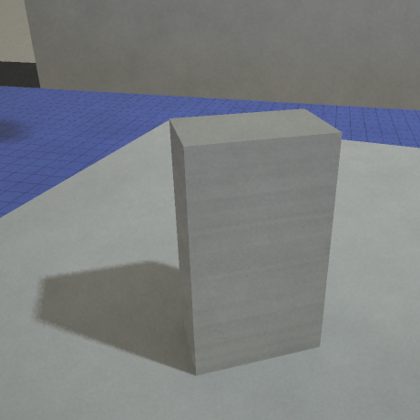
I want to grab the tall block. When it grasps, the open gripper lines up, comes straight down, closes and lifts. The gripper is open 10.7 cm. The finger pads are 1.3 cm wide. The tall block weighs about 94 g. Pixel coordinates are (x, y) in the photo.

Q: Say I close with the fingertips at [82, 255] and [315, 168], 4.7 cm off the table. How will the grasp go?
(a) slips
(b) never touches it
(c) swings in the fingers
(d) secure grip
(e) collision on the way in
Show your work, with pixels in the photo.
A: Way in: clear.
The fingers overlap it by 3.6 cm from their tips.
They meet a corner or a slope.
That's too steep for friction to hold.
Answer: a
